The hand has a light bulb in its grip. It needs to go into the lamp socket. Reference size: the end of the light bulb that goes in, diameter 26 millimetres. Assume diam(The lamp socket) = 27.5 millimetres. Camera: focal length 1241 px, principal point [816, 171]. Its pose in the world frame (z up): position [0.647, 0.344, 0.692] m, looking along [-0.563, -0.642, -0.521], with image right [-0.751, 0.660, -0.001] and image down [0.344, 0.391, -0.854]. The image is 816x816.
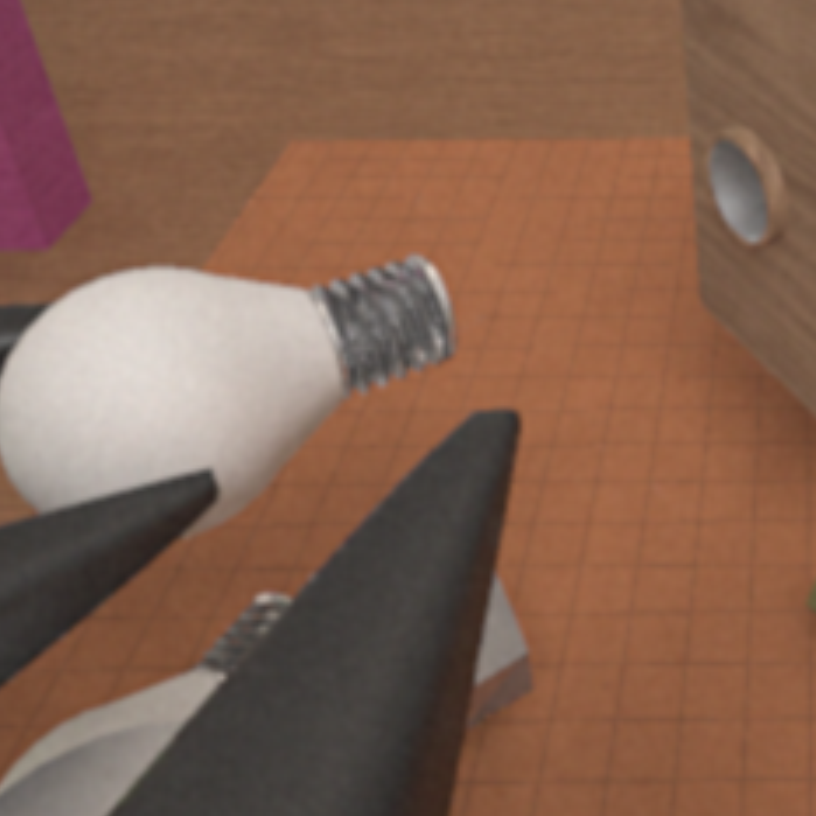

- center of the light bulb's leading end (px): [435, 306]
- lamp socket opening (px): [737, 190]
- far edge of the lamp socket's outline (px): [716, 198]
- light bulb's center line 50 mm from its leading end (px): [199, 389]
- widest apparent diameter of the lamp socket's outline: 107 px
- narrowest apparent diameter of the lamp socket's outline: 47 px
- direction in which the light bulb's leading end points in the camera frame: [0.78, -0.27, 0.56]
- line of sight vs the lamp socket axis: 64°
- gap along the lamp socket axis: 80.7 mm
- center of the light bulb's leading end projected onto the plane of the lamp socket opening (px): [737, 194]
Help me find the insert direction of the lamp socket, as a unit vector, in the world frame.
[-1.00, 0.10, 0.00]
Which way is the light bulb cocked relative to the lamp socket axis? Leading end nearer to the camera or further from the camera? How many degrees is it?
further, 5°
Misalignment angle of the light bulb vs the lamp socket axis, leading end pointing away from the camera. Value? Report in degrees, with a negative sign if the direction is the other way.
5
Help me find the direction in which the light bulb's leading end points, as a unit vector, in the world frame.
[-1.00, 0.05, -0.06]
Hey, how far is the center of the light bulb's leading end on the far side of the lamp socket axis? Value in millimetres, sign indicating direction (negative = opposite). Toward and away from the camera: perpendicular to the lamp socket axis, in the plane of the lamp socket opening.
0.8
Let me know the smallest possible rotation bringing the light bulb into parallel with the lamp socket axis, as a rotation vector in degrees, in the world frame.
[0, 4, -3]
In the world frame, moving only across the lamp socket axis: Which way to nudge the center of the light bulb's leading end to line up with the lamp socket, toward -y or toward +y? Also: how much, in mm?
+y, 0.1 mm
